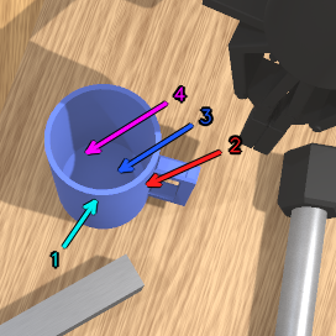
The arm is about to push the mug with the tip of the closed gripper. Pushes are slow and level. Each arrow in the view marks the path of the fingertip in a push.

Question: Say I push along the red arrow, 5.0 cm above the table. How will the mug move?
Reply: It slides, and turns clockwise by about 30° (seen from above).
